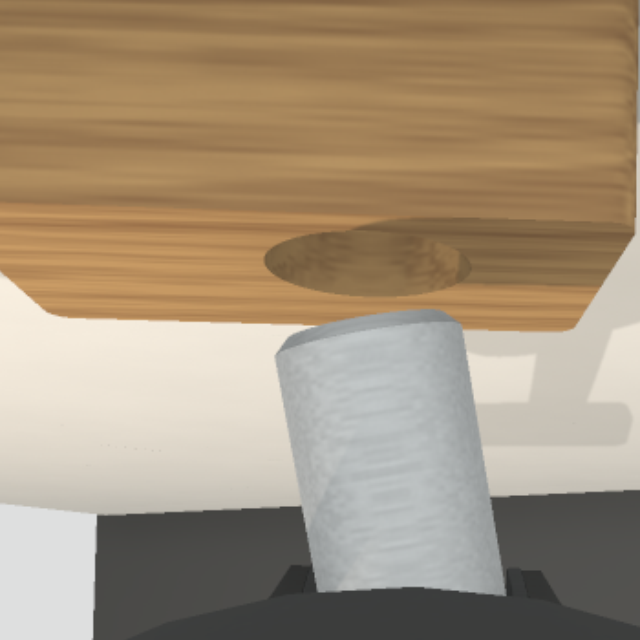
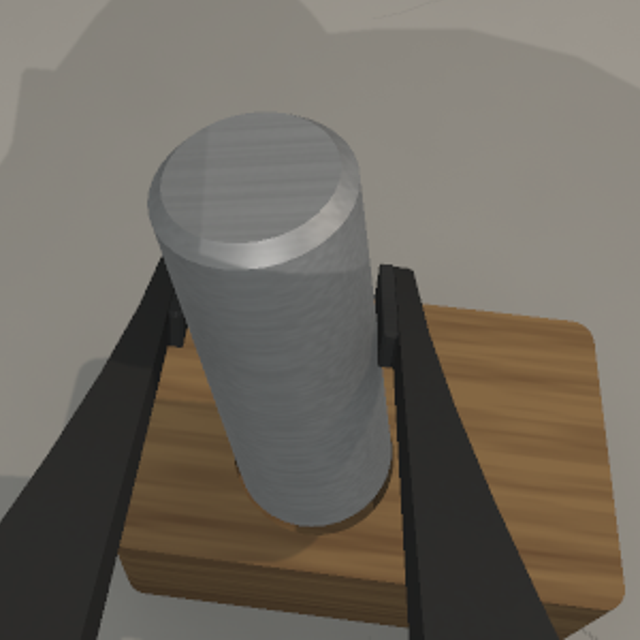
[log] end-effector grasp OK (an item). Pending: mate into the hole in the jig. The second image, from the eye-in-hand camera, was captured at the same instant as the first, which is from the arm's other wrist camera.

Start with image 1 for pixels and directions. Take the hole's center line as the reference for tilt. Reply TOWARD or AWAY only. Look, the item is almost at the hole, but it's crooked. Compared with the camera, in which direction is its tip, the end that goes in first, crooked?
TOWARD
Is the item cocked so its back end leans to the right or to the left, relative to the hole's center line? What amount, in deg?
right, 11°
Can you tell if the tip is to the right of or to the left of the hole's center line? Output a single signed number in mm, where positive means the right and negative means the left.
0
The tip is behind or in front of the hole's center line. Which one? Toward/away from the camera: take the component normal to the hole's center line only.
in front
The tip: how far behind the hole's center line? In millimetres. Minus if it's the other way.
-4
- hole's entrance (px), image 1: [368, 267]
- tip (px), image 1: [365, 326]
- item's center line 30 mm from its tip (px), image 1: [404, 547]
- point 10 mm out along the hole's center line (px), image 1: [366, 339]
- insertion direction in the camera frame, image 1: [0.02, -1.00, 0.04]
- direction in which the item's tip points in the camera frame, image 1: [-0.17, -0.98, -0.11]
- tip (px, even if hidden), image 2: [315, 455]
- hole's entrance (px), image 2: [314, 449]
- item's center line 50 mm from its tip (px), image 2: [271, 265]
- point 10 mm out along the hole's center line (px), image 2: [318, 429]
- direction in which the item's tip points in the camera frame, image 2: [0.14, 0.73, 0.66]
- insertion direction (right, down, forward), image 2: [-0.04, 0.63, 0.78]
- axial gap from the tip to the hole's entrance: 9 mm
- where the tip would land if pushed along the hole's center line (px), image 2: [312, 473]
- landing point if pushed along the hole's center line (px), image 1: [367, 257]
